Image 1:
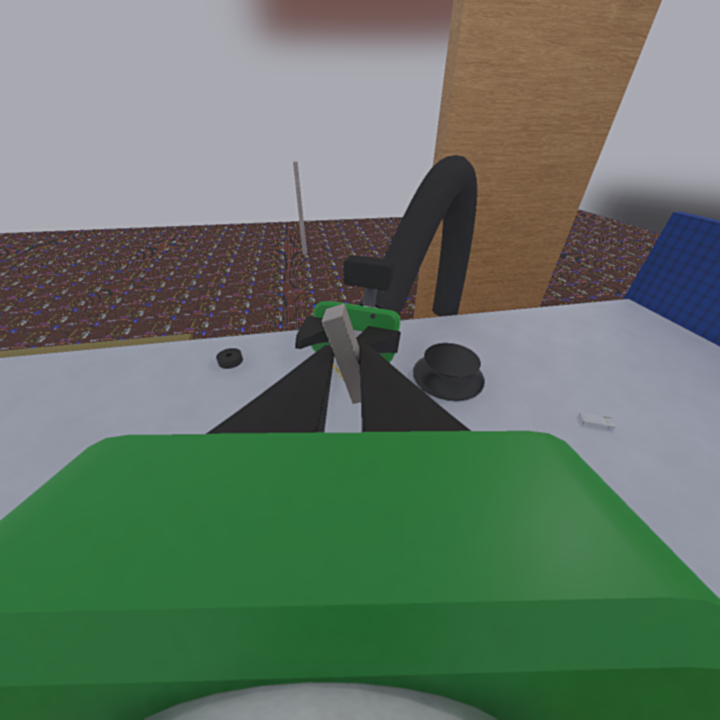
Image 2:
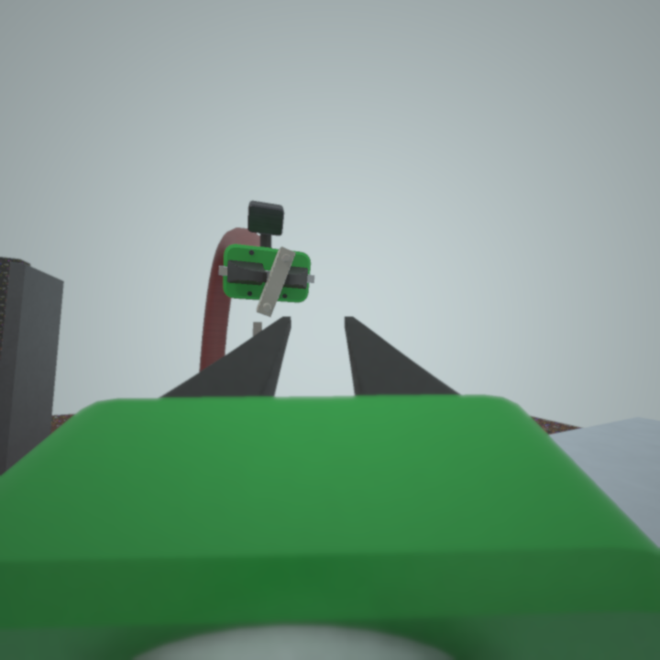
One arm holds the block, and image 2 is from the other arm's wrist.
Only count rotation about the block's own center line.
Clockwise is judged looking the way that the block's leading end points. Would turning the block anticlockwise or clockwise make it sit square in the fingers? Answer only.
clockwise
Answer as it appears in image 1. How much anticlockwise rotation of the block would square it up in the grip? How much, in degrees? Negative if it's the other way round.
-17
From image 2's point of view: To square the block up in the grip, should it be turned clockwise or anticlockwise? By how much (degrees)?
anticlockwise, 17°
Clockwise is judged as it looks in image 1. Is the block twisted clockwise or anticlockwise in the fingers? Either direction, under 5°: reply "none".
anticlockwise
